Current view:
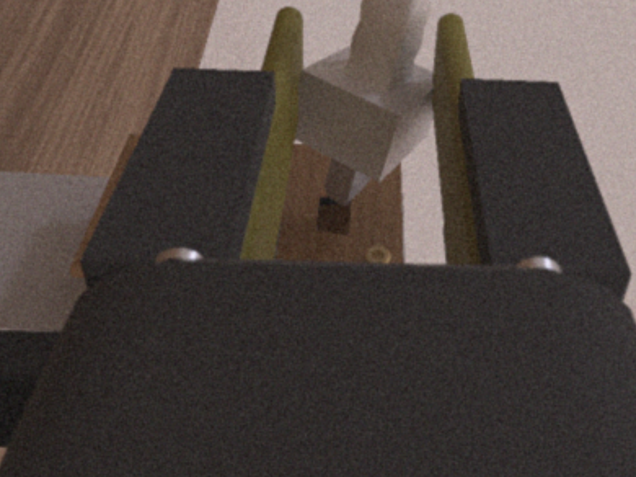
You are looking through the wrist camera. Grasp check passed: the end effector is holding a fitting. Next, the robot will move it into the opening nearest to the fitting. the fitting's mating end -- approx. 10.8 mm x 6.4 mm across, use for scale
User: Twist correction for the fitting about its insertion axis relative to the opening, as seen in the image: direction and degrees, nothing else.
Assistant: counterclockwise 27.7°
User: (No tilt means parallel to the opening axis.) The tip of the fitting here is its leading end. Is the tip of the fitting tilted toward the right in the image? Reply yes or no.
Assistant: no
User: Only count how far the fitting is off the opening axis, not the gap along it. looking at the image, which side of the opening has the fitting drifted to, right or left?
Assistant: right
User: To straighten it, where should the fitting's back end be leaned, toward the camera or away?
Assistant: It should be leaned toward the camera.
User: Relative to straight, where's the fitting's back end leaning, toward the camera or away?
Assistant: It's leaning away from the camera.
